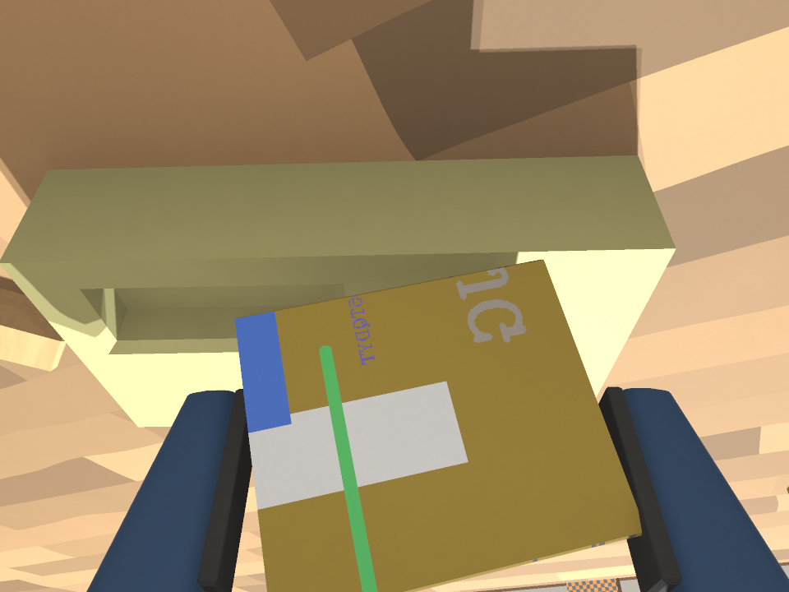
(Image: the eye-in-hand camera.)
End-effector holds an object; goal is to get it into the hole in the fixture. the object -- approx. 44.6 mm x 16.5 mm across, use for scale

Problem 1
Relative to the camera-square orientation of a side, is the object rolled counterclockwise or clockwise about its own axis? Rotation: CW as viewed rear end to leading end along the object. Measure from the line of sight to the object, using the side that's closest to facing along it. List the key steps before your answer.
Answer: Across its leading end, its midline runs from (246, 338) to (529, 283)
Square to the camera, that would run from (251, 344) to (532, 275)
So it's rolled about 7° clockwise
Answer: clockwise
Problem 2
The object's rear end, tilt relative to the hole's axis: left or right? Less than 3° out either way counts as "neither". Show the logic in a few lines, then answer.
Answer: Leading end at (392, 310)
30 mm back along its center line: (441, 512)
If it were straight, that would be at (393, 508)
The difference has a component of 56.9 px right
At about 7.65 px/mm, that's 56.9 / 7.65 = 7.4 mm
Its rear end leans asin(7.4 / 30) = 14° that way, so its leading end points left
Answer: right
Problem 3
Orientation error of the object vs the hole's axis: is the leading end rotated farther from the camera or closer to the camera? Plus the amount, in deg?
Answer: closer, 10°
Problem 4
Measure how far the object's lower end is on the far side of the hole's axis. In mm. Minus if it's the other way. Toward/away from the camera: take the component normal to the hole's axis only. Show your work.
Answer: Leading end at (392, 310), hole at (216, 322)
Gap along the axis ≈ 9.4 mm
Pushed straight in, it lands at (391, 263)
Its miss has a component of 77.1 px closer to the camera
Scale that way ≈ 3.46 px/mm
Offset = 77.1 / 3.46 = 22.3 mm
Answer: -22.3
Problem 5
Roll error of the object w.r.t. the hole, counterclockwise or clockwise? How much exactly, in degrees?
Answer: clockwise, 1°
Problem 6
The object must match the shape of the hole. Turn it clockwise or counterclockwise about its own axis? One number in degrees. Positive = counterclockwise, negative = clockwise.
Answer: 1
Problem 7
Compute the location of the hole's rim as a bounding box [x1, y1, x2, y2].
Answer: [74, 291, 342, 349]
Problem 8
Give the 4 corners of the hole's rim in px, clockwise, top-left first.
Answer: (74, 296), (333, 291), (342, 344), (114, 349)
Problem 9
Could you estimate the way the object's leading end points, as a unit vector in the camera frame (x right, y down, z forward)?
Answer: [-0.22, -0.89, 0.41]
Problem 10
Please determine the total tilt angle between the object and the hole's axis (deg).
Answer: 17°
